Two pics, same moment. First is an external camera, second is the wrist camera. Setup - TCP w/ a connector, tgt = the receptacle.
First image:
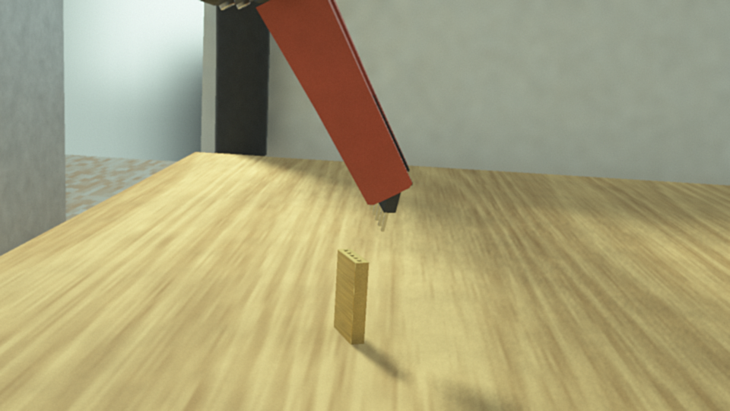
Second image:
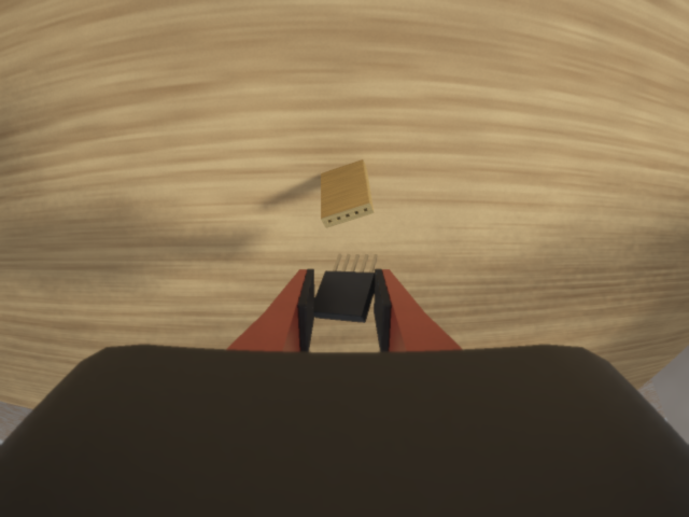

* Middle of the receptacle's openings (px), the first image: (352, 255)
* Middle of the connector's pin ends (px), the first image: (376, 219)
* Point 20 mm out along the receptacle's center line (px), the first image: (356, 200)
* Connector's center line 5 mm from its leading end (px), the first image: (379, 208)
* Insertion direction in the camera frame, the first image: [-0.06, 0.98, 0.19]
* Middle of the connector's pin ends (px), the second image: (357, 254)
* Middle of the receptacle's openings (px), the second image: (347, 215)
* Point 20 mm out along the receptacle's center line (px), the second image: (350, 255)
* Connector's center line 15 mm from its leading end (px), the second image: (346, 289)
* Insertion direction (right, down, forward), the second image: [-0.05, -0.73, 0.69]
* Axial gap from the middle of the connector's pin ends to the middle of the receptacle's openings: 12.7 mm
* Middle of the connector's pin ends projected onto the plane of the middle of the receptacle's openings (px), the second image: (355, 230)
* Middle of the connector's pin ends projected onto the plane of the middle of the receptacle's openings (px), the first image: (374, 254)
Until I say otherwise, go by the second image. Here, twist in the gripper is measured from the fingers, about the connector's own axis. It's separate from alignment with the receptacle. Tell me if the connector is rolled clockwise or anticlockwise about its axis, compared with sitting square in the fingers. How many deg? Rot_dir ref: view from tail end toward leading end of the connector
20 degrees anticlockwise
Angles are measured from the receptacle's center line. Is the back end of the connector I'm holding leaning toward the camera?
No.
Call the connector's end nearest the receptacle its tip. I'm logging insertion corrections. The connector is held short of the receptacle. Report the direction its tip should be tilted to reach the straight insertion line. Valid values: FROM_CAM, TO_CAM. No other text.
FROM_CAM
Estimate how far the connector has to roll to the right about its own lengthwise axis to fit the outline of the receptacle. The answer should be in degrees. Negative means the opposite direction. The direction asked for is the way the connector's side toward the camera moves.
-1
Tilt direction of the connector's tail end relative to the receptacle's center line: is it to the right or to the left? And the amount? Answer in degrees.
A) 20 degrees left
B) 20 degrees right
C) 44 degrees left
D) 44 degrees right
A
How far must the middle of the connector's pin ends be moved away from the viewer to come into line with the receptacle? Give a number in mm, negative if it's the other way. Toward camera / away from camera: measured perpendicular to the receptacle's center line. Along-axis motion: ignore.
-7.8
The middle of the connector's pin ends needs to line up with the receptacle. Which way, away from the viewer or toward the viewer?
Toward
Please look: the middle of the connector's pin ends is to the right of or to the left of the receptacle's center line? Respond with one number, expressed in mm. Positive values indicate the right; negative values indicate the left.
2.6
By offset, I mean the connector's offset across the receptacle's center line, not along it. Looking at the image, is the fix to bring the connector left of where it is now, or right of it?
The fix is to bring it left.
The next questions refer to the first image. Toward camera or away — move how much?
3.2 mm toward the camera.
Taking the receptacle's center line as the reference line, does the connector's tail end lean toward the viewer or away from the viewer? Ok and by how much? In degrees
19 degrees toward
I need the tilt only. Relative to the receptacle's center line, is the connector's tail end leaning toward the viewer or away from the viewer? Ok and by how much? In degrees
19 degrees toward
